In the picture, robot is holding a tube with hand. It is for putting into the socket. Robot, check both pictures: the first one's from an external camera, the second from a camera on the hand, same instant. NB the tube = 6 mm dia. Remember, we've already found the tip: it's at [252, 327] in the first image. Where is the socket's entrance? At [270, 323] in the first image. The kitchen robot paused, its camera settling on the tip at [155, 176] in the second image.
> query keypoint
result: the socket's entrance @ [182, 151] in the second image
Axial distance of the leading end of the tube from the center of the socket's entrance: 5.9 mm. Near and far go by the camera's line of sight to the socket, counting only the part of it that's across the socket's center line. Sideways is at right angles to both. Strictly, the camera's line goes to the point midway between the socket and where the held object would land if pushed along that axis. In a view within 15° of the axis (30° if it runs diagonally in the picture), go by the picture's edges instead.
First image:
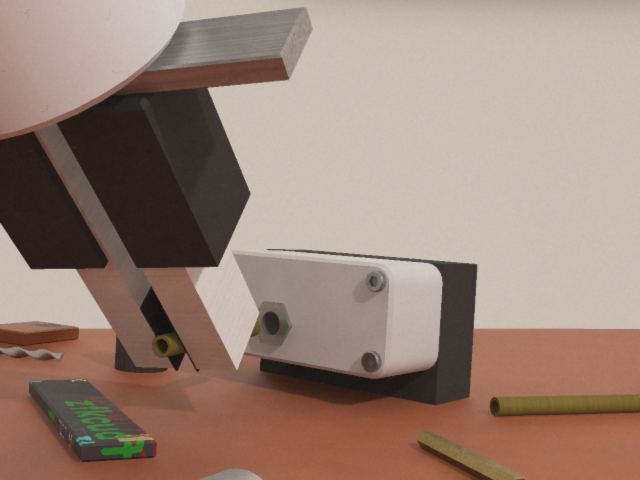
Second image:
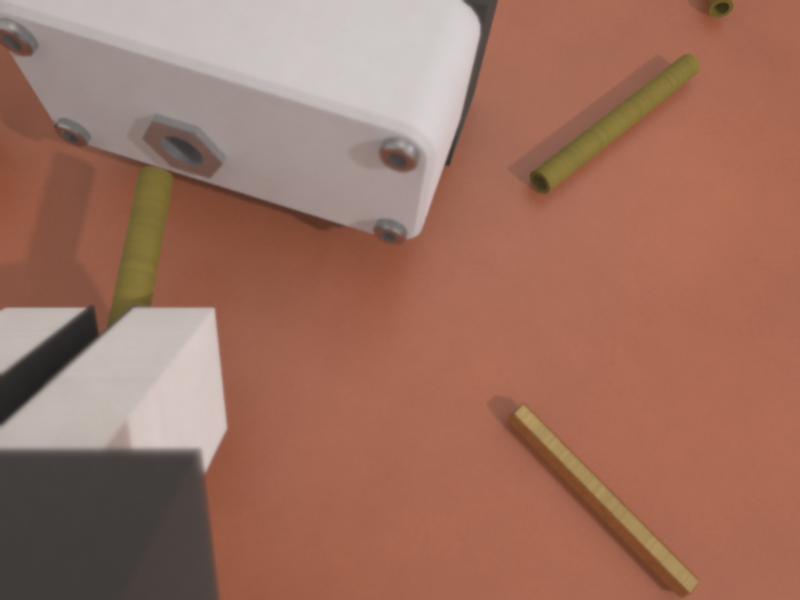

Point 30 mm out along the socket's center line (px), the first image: [205, 328]
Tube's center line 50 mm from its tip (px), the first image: [174, 343]
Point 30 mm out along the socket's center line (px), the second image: [102, 291]
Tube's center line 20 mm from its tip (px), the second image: [137, 275]
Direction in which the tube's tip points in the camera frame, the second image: [0.00, -0.91, 0.41]
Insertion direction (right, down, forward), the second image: [0.29, -0.86, 0.42]
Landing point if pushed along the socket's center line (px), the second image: [170, 151]
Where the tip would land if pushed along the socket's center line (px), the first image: [264, 326]
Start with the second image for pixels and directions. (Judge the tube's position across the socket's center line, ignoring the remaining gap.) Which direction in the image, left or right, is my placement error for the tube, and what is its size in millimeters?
Left, 1.8 mm
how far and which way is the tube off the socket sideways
1.8 mm left
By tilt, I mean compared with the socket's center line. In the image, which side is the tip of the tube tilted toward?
Left
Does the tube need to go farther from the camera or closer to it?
Closer to the camera, by 2.3 mm.
